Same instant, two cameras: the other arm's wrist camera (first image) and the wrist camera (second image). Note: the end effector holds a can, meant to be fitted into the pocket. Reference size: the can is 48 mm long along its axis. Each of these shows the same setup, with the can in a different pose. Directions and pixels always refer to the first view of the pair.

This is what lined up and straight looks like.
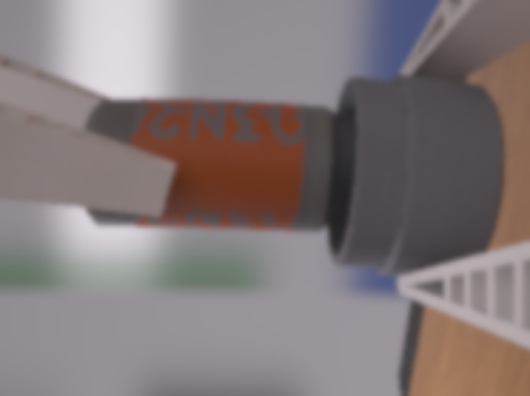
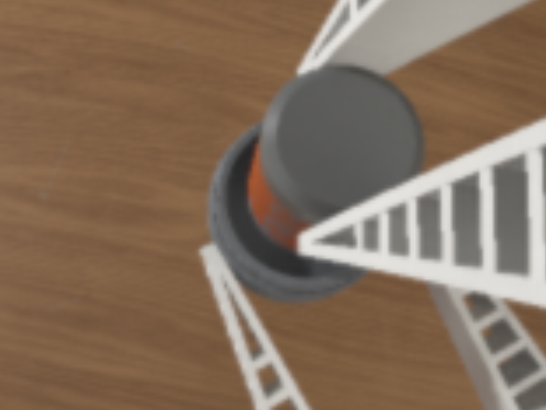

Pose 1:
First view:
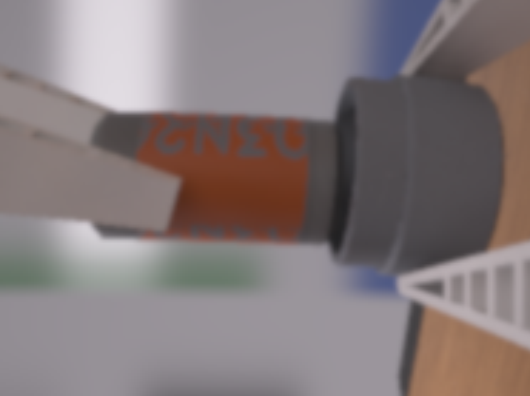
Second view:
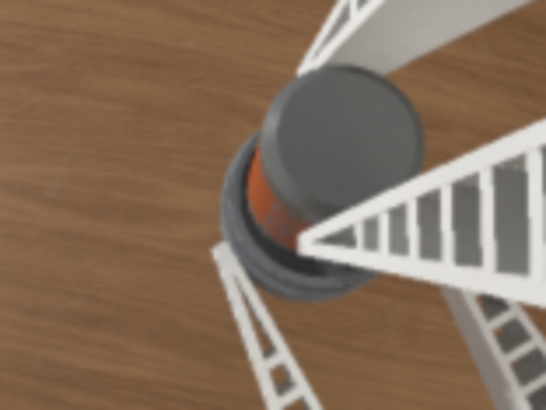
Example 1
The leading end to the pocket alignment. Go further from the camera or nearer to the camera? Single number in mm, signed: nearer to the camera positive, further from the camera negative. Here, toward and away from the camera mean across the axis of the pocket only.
0.8

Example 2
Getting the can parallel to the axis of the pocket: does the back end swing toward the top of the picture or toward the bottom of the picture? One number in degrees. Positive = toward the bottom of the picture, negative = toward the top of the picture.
0

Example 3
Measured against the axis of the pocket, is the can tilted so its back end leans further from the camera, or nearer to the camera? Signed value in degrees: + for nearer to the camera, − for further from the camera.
0

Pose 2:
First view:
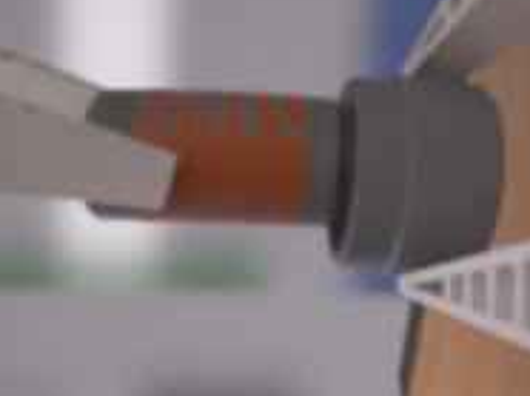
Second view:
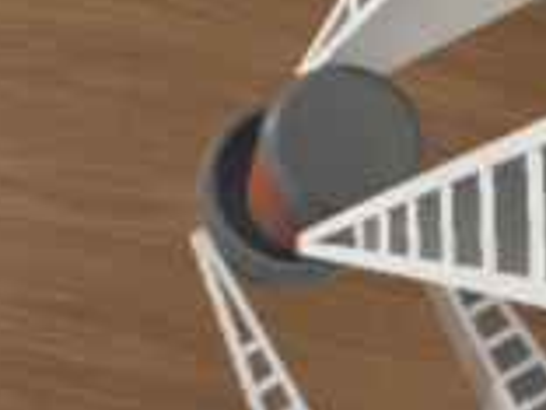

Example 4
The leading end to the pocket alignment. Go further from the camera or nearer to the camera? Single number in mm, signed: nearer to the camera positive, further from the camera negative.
-3.7

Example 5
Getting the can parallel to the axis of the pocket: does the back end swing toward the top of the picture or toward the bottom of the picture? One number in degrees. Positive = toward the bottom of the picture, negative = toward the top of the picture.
0

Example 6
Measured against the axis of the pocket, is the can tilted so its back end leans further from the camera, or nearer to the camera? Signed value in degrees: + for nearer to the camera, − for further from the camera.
0

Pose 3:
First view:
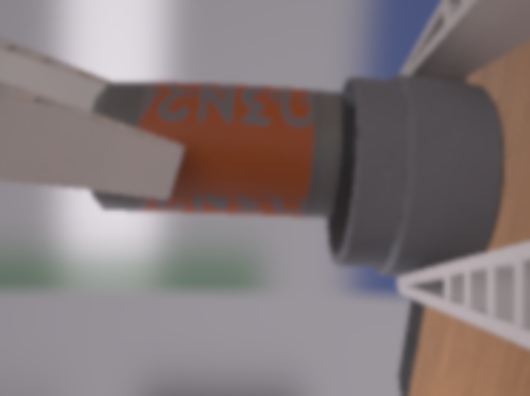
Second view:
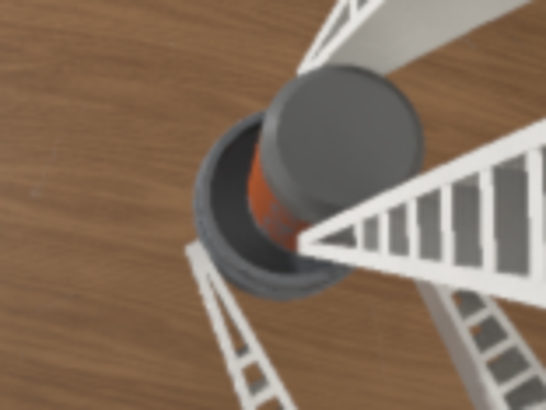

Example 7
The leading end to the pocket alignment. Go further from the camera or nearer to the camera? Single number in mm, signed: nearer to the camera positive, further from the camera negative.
-1.6

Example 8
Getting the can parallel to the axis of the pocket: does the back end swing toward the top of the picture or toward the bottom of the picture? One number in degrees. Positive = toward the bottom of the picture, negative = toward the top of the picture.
0

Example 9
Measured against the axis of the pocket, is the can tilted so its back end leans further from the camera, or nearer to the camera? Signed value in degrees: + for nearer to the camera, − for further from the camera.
0

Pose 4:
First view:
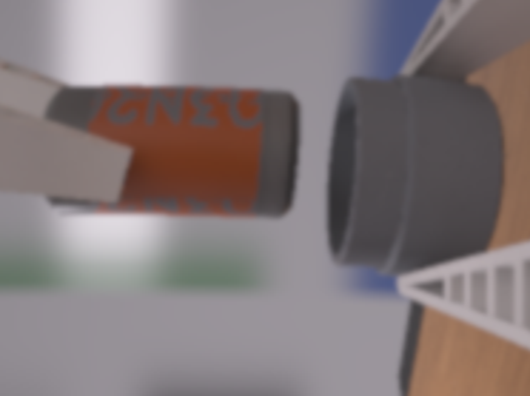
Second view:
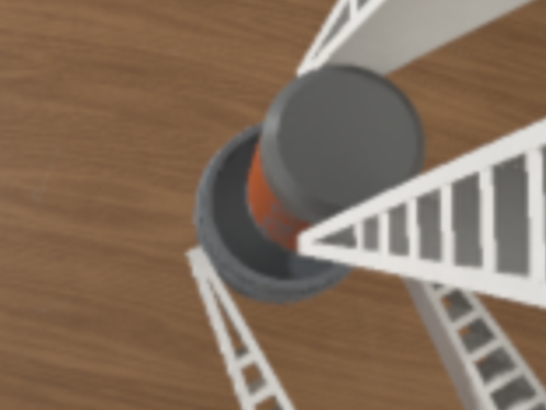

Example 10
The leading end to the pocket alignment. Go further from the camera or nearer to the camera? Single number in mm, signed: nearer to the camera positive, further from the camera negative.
-1.1

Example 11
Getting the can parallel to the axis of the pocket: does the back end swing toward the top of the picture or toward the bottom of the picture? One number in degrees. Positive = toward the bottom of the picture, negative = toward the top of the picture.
0

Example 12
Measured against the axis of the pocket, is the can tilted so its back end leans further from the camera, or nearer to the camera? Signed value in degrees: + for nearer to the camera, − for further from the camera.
0

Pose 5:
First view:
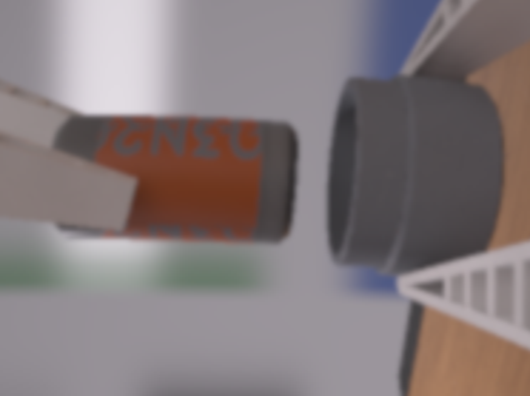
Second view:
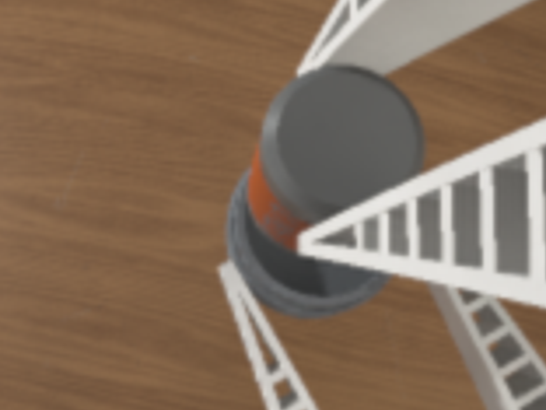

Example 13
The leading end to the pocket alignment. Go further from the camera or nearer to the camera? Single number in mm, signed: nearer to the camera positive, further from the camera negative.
4.4

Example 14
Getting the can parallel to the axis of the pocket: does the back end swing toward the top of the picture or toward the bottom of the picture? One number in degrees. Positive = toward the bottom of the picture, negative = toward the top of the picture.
0

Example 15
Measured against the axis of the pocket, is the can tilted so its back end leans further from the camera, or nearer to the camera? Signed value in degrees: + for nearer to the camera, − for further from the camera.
0
